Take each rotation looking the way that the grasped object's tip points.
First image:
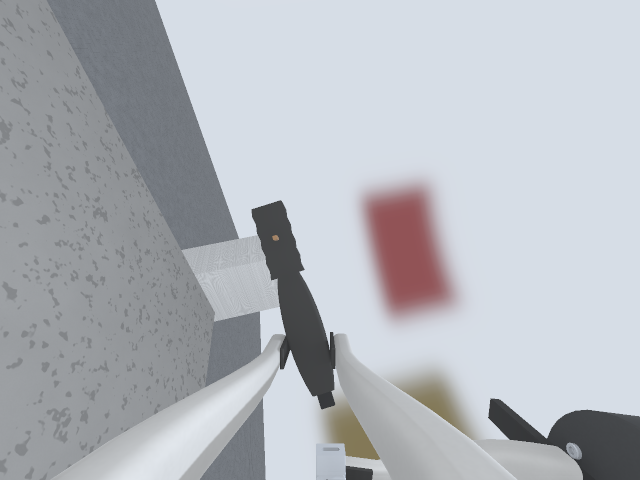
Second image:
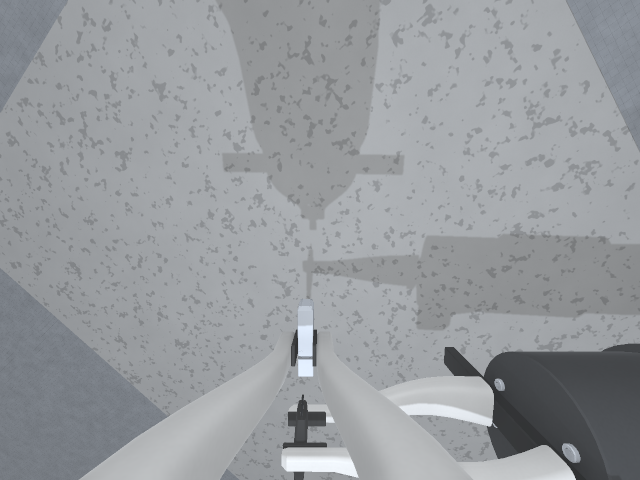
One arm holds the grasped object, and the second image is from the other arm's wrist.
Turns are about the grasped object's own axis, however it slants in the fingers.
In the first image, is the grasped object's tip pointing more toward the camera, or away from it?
away

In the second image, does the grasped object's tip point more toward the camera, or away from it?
toward
